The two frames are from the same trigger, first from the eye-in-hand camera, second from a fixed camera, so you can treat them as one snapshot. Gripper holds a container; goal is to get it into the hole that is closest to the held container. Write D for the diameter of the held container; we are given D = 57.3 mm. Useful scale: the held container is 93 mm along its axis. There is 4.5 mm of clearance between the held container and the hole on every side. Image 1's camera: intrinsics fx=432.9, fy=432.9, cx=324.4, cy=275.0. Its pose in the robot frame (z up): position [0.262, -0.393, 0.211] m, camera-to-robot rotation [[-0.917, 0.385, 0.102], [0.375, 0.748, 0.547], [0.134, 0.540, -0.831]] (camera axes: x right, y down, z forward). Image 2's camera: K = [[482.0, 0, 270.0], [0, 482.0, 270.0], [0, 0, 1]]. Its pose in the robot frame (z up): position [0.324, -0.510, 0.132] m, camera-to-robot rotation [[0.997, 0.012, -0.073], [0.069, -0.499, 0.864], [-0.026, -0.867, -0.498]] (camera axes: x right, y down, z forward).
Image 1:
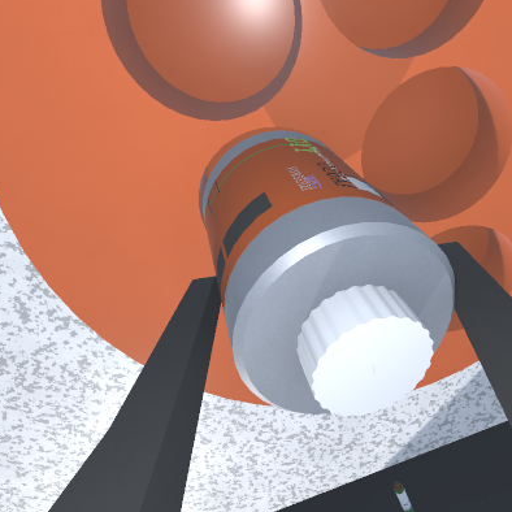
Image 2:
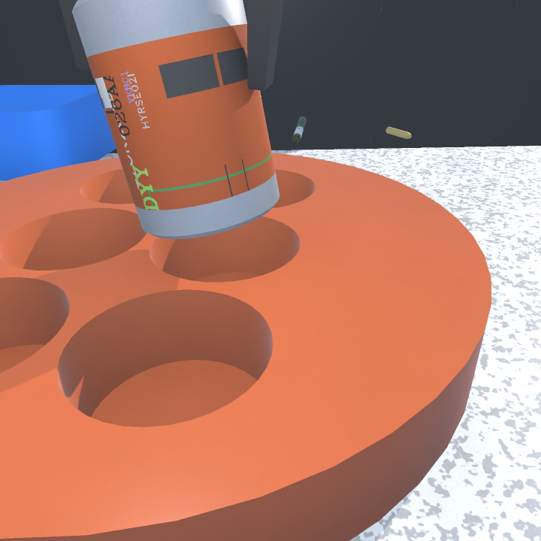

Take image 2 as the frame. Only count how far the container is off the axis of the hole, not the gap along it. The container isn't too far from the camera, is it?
No, it isn't.
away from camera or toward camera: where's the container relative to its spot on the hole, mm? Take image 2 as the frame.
toward camera, 7 mm
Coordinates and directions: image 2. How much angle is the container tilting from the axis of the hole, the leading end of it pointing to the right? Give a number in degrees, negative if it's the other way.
9
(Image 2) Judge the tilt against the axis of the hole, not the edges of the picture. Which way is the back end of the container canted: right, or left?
It's canted left.
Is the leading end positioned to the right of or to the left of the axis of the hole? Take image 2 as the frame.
left
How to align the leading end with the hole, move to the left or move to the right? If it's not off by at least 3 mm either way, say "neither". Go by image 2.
right
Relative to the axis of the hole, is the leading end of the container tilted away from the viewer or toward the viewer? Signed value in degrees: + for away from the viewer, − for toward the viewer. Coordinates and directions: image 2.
-6
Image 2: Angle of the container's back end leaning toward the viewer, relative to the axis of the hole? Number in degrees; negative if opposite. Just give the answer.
-6
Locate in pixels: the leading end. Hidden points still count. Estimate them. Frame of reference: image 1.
x=278, y=204
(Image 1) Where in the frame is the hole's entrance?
x=277, y=205
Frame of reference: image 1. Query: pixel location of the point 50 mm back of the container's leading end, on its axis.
x=316, y=269
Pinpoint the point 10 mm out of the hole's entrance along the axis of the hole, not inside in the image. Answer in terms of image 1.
x=278, y=214
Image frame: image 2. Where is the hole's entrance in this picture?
x=225, y=243
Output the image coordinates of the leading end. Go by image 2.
x=212, y=212
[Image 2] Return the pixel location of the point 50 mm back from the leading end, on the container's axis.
x=179, y=85
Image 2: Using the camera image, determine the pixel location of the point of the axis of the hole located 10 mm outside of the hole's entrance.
x=223, y=222
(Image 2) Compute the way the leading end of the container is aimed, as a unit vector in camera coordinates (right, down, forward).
[0.19, 0.89, 0.42]
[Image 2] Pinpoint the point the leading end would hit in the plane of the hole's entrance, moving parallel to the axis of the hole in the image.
x=215, y=251
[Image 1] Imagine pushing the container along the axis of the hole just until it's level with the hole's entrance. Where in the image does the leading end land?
x=276, y=187
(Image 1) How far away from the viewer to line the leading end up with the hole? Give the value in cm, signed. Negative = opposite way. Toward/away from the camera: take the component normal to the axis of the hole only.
0.8
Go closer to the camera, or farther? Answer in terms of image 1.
Farther.
